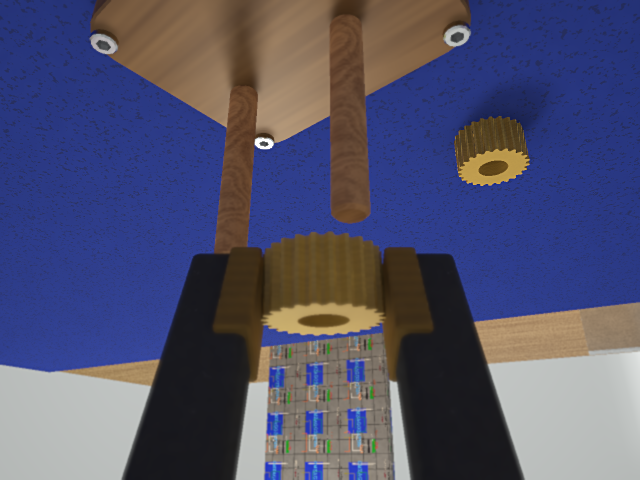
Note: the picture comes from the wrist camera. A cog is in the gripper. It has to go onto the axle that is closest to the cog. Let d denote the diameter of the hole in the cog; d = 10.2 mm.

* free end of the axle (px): (350, 216)
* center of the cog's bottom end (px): (322, 256)
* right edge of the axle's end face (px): (366, 216)
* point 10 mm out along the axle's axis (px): (352, 261)
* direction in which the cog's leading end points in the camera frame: [-0.02, -0.91, 0.42]
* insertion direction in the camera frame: [0.00, -0.91, 0.42]
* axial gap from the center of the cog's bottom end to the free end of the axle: 7.2 mm
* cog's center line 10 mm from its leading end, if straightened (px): (322, 303)
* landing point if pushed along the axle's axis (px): (322, 225)

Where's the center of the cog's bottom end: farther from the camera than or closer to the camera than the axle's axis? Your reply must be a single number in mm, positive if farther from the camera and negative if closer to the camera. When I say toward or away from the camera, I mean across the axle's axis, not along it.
3.9

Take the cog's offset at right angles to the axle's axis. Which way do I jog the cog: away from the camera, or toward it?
toward

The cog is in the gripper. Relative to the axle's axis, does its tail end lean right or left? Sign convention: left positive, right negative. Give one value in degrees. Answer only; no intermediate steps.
-1
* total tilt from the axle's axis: 1 degree
